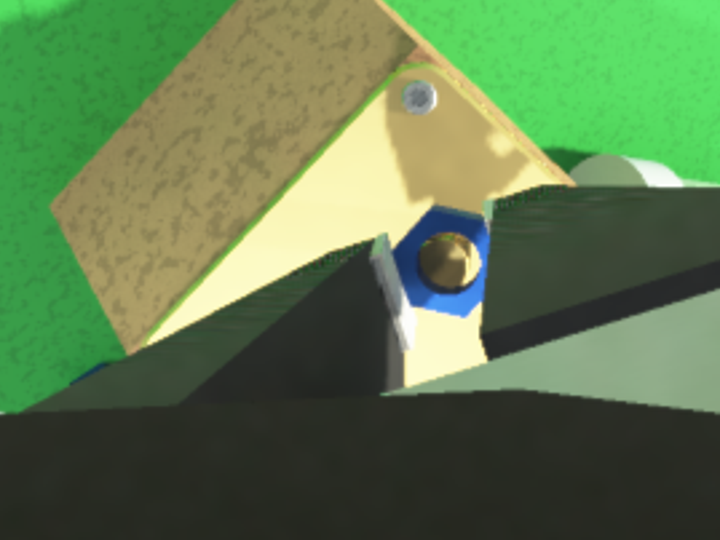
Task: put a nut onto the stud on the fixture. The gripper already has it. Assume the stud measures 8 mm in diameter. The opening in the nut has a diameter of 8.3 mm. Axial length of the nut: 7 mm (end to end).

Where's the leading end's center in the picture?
(450, 256)
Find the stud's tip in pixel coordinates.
(439, 267)
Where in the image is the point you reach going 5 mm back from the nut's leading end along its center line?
(448, 262)
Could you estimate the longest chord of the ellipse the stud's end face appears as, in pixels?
57
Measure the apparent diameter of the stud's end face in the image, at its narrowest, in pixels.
56
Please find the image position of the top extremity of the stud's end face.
(439, 238)
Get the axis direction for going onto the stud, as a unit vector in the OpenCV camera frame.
[0.01, -0.12, 0.99]
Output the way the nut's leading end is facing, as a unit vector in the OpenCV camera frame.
[0.04, -0.12, 0.99]
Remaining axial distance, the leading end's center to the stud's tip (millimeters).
Unclear from nearly end-on: about 0 to 12 mm. A look from the side would settle it.
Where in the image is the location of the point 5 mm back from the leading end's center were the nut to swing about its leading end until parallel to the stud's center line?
(449, 261)
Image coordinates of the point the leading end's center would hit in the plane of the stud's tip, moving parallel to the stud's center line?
(450, 254)
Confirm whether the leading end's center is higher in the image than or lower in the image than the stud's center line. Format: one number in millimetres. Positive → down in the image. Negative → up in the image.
-1.7
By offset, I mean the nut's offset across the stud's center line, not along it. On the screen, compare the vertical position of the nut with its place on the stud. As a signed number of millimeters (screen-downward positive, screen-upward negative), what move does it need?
+1.7 mm
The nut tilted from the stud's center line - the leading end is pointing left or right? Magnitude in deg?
1 degree right
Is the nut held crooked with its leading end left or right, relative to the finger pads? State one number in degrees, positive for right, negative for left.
2
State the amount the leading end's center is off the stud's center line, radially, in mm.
2.2
